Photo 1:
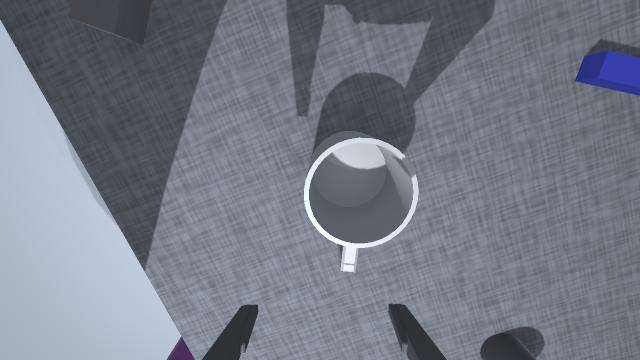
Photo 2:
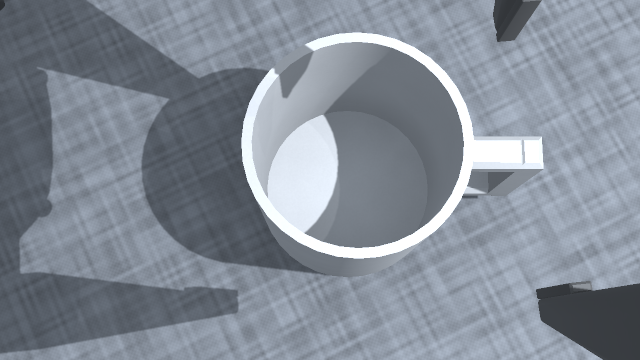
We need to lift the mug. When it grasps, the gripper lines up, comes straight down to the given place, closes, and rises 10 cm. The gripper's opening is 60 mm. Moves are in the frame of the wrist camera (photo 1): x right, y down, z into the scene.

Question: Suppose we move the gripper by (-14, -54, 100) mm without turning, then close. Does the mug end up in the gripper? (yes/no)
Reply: yes

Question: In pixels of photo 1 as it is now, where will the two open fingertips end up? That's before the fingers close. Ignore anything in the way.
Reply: (268, 186) and (341, 185)
